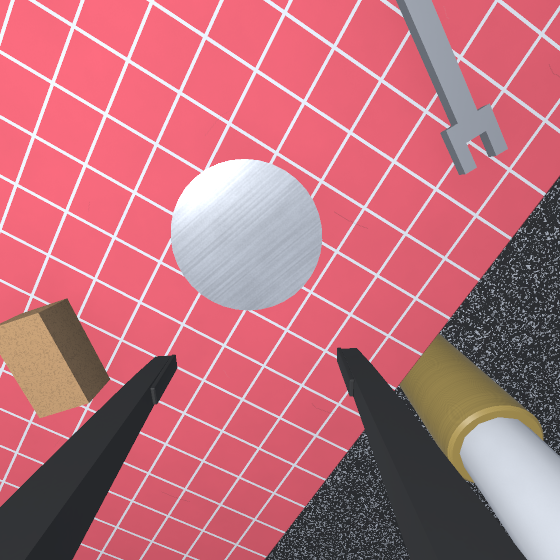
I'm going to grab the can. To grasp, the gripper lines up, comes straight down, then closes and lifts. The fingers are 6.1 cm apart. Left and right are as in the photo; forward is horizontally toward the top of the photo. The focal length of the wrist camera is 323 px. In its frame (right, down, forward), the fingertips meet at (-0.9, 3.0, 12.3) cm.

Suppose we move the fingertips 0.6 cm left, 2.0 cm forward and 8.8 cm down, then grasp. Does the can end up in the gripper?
No.
